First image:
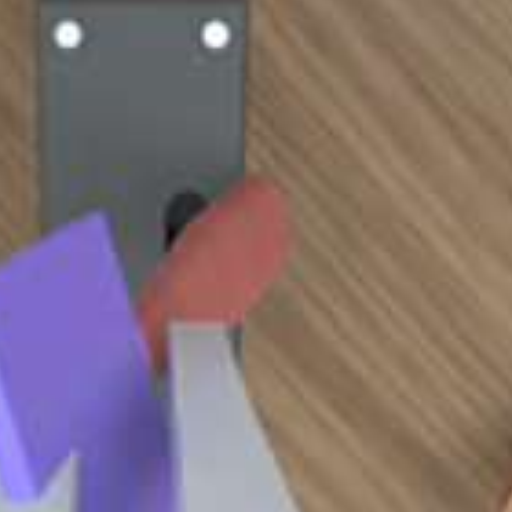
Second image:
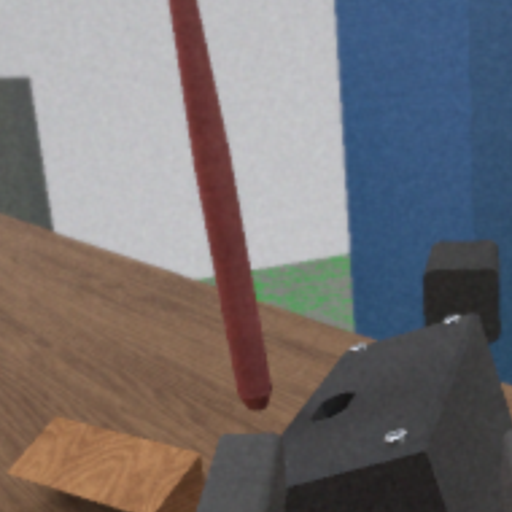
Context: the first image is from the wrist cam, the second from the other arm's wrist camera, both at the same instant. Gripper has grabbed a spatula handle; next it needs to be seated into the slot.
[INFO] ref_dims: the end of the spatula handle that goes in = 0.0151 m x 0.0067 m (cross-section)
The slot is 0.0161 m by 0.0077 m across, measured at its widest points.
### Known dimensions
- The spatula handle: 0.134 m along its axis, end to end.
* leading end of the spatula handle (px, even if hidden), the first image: [267, 216]
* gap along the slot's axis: 6 mm
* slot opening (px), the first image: [187, 237]

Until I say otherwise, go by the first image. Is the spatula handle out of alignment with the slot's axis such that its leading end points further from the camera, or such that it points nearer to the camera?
further

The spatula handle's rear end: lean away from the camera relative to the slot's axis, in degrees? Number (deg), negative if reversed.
-9
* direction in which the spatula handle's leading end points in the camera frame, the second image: [0.11, 0.90, 0.43]
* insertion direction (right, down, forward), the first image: [0.00, -0.33, 0.94]

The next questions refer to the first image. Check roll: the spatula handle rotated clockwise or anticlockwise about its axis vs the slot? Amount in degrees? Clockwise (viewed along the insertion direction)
anticlockwise, 18°
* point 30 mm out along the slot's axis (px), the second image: [280, 262]
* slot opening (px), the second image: [333, 405]

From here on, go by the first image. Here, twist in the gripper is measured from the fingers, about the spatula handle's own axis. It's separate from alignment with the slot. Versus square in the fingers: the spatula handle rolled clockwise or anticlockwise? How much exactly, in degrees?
anticlockwise, 17°
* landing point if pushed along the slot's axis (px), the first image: [263, 206]
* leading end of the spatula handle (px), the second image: [257, 402]

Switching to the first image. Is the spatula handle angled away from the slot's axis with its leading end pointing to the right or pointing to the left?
right

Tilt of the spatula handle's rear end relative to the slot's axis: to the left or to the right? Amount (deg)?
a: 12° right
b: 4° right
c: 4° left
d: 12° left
d
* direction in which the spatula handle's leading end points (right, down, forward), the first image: [0.23, -0.22, 0.95]
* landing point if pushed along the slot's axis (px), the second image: [268, 431]
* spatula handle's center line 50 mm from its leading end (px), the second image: [209, 143]

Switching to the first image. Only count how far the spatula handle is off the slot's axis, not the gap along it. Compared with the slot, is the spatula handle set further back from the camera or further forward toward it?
Further forward

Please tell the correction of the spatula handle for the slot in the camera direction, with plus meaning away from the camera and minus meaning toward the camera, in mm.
+2 mm
